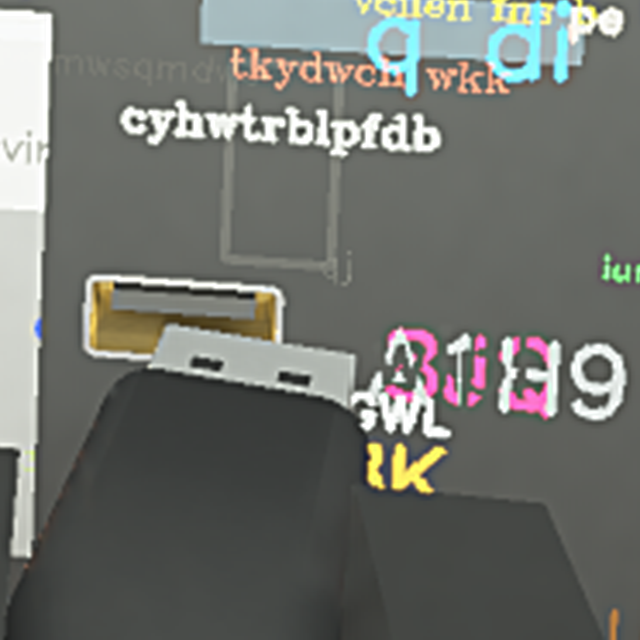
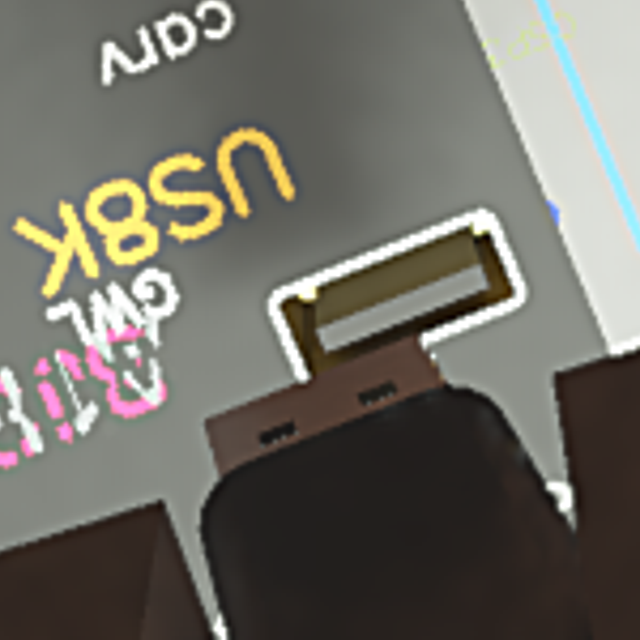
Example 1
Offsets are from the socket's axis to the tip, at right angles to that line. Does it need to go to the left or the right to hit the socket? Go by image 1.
left

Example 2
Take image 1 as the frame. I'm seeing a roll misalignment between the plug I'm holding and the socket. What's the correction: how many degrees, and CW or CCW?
3° CCW

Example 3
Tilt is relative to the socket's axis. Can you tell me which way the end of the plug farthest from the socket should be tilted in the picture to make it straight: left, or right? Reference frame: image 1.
Right
